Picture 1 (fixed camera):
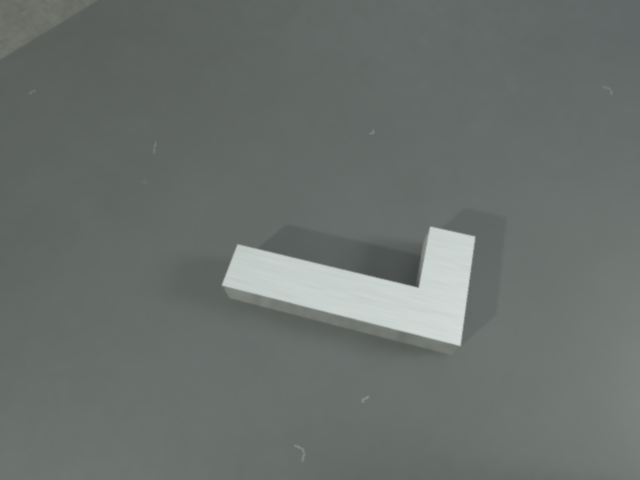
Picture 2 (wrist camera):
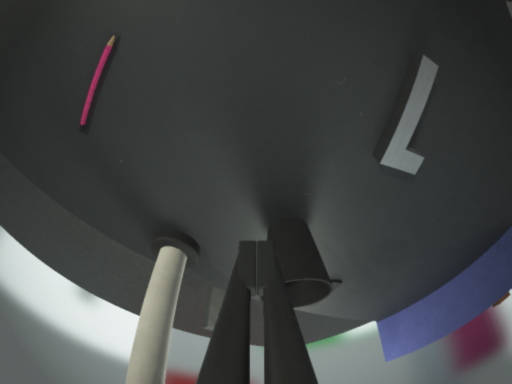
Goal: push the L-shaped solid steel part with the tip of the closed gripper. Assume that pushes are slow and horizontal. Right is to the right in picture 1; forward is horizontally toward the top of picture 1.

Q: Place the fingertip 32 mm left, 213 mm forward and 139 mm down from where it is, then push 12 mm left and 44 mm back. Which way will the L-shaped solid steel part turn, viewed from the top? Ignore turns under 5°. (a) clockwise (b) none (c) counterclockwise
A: c
